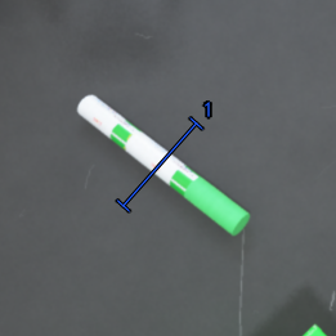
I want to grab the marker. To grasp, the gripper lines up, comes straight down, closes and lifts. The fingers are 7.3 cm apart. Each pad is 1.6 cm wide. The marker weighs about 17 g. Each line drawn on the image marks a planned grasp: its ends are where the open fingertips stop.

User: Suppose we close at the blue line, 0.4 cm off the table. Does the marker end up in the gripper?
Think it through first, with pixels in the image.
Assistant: Open fingertips: (123, 205) and (196, 123)
Way in: clear.
The fingers overlap it by 1.2 cm from their tips.
Width at the pads: 1.6 cm
Once gripped, the pads press on it head-on.
Weight: about 17 g
Center of mass: (160, 161), 0.1 cm horizontally from the middle of where it's gripped
The pads can hold that.
Answer: Yes.
